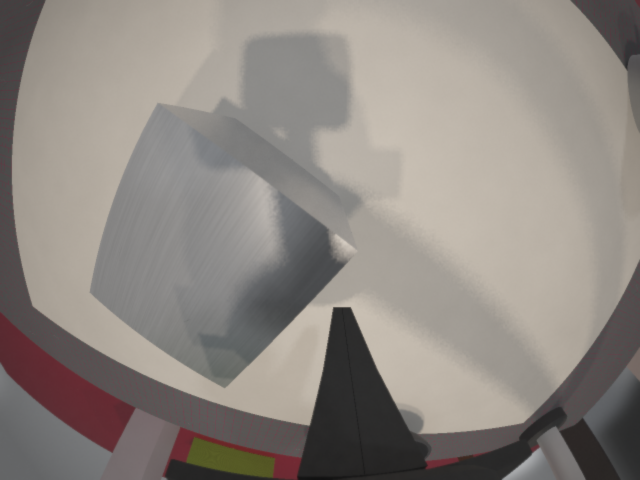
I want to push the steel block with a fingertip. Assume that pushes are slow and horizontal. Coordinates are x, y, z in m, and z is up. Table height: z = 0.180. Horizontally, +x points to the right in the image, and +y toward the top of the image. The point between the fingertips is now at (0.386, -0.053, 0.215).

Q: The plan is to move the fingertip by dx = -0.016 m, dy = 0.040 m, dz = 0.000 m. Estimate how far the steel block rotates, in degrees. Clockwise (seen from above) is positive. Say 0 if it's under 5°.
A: -21

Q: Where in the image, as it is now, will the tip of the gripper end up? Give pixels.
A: (302, 232)

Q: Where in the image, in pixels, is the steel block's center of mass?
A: (222, 237)
